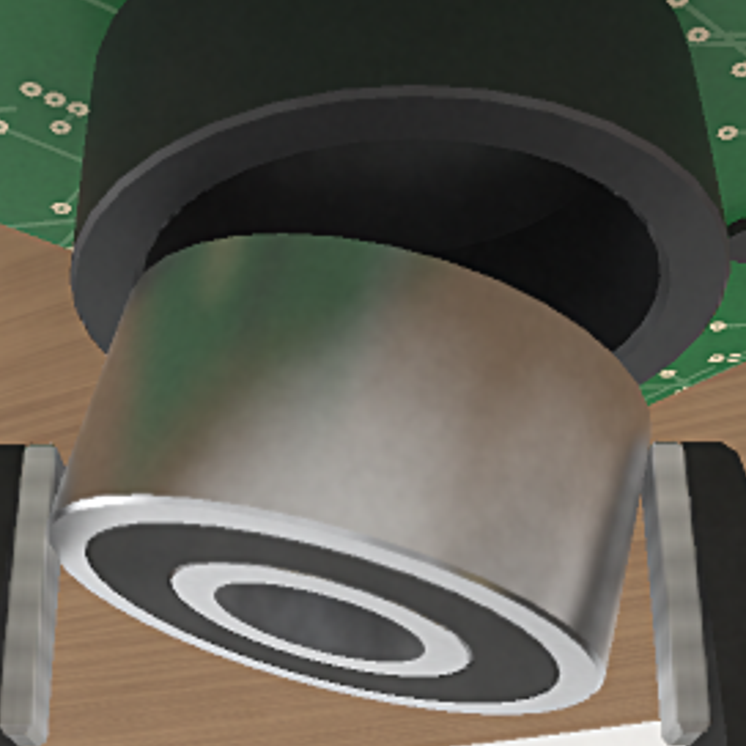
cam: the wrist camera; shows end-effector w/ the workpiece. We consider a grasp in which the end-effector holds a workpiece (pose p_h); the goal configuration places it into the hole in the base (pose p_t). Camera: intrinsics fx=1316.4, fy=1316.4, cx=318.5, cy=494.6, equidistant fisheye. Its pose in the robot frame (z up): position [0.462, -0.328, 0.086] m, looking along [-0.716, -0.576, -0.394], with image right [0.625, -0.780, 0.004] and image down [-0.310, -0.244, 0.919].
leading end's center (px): (384, 389)
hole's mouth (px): (401, 307)
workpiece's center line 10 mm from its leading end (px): (343, 535)
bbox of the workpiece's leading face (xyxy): [129, 235, 651, 504]
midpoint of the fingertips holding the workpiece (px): (353, 453)
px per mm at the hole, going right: 15.0
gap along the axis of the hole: 7 mm
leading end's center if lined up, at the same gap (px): (405, 403)
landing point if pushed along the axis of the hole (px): (381, 292)
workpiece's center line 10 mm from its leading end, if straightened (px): (388, 538)
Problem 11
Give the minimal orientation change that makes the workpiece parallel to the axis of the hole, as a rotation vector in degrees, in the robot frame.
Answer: [11, 11, 0]
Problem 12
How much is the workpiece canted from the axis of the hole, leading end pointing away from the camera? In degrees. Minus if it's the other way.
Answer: -1
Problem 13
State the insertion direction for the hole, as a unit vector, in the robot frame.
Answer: [0.00, 0.00, -1.00]
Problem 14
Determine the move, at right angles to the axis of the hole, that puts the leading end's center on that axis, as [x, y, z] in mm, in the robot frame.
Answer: [-0.5, -2.3, 0.0]
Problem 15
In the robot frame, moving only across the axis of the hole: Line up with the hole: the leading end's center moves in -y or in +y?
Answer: -y
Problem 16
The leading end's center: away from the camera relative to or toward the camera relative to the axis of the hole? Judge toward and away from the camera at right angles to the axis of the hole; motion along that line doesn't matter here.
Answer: toward
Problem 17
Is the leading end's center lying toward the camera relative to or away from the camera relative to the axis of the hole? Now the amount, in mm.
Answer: toward, 2 mm
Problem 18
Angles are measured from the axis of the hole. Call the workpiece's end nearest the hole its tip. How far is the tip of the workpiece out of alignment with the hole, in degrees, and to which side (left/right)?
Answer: 15 degrees, right
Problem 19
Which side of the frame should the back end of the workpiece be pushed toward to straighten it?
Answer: Right
